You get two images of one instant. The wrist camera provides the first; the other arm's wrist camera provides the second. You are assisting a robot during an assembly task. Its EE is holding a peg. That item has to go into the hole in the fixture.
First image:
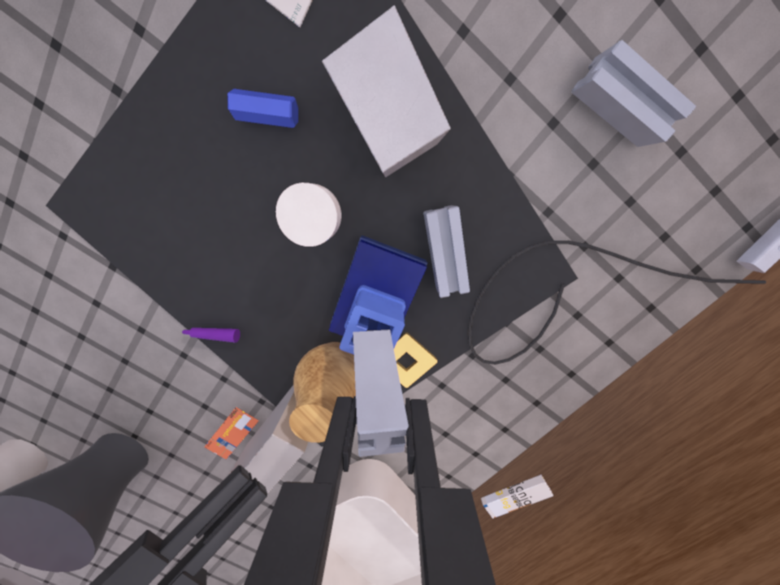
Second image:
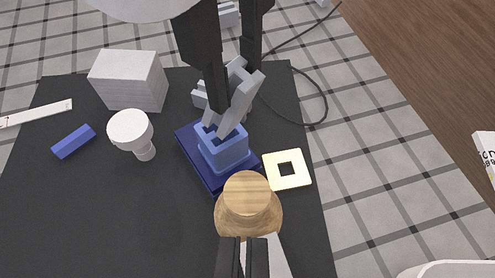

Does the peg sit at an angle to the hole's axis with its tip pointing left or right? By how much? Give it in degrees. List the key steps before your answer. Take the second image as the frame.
Tip at (220, 123)
50 mm back along its center line: (234, 91)
If it were straight, that would be at (213, 86)
The difference has a component of 20.2 px right
At about 1.3 px/mm, that's 20.2 / 1.3 = 15.5 mm
Its tail end leans asin(15.5 / 50) = 18° that way, so its tip points left
Final answer: Left, 18°

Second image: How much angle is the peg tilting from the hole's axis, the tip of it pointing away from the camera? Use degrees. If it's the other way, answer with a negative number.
7

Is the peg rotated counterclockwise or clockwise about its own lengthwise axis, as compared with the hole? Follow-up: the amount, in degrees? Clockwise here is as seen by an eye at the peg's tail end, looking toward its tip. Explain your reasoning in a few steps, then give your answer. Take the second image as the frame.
Across its tip, its midline runs from (210, 115) to (229, 131)
Matched to the hole, that would run from (213, 113) to (226, 133)
So it's rolled about 20° counterclockwise
Final answer: Counterclockwise, 20°

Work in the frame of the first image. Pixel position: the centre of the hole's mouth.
(371, 336)

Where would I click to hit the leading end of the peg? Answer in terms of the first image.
(371, 342)

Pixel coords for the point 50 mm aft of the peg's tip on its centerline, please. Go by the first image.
(378, 405)

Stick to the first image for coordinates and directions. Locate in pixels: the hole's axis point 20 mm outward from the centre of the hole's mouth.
(369, 349)

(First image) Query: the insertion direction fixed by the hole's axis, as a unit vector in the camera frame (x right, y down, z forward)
[0.03, -0.34, 0.94]

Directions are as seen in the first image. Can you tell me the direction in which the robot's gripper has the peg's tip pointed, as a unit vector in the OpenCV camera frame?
[-0.12, -0.60, 0.79]

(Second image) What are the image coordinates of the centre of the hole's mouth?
(220, 130)

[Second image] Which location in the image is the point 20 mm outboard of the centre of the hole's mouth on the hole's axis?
(218, 117)

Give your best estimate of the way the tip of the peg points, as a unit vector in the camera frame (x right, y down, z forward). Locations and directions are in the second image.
[-0.31, 0.45, 0.84]

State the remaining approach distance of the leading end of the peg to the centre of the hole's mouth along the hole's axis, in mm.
10.2 mm

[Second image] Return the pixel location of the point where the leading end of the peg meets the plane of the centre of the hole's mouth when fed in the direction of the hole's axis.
(221, 129)

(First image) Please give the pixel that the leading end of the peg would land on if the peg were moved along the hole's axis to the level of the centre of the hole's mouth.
(372, 336)
